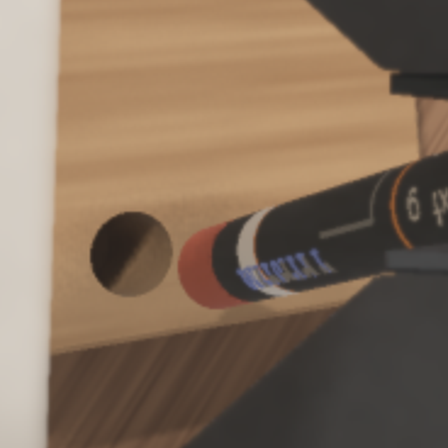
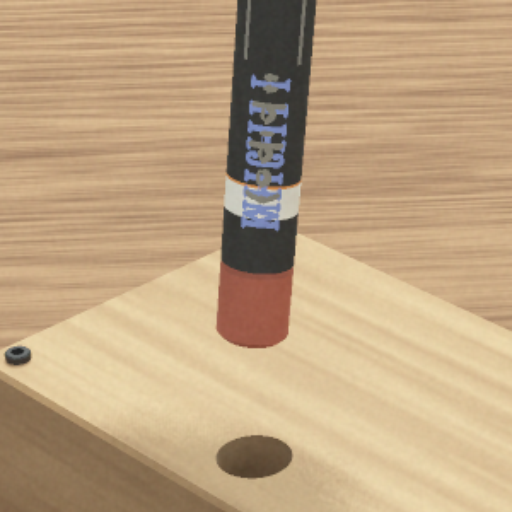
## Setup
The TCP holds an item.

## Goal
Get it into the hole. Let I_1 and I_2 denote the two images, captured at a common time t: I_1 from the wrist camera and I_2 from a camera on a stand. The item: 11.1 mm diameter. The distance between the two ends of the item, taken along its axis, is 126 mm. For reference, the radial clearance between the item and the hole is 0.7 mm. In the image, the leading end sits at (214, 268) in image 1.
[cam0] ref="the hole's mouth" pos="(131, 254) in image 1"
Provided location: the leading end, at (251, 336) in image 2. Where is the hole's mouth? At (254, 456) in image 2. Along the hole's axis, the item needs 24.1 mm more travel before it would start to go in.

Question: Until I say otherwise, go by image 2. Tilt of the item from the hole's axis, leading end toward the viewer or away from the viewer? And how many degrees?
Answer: 7 degrees toward
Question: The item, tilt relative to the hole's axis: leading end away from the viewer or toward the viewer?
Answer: Toward
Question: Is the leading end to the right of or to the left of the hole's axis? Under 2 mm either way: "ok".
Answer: ok
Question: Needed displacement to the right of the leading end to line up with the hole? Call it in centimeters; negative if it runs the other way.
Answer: -0.08
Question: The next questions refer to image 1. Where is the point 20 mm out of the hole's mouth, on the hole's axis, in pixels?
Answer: (186, 262)
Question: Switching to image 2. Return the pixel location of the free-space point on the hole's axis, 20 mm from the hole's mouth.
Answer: (247, 351)
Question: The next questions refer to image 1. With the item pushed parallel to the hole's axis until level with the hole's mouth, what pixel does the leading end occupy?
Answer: (146, 258)
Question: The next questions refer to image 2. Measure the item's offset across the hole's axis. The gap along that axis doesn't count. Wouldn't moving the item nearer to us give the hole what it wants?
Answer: No
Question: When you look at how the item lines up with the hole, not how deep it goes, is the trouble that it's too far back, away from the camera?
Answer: No
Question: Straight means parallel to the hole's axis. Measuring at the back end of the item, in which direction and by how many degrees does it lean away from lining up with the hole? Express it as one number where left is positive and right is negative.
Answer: -7°
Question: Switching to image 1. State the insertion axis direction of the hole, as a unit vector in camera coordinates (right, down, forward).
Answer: [-0.58, 0.02, 0.82]
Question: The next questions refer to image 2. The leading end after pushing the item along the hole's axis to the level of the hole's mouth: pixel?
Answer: (259, 464)
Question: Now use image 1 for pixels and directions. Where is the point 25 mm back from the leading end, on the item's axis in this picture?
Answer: (292, 247)
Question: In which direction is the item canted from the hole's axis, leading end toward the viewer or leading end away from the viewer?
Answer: Away
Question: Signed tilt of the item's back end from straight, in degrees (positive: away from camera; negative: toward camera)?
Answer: -3°
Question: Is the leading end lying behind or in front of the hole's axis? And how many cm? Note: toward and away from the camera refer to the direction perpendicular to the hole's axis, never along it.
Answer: 0.24 cm behind
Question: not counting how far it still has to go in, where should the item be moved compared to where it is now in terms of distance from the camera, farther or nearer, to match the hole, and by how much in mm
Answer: nearer, 2.4 mm
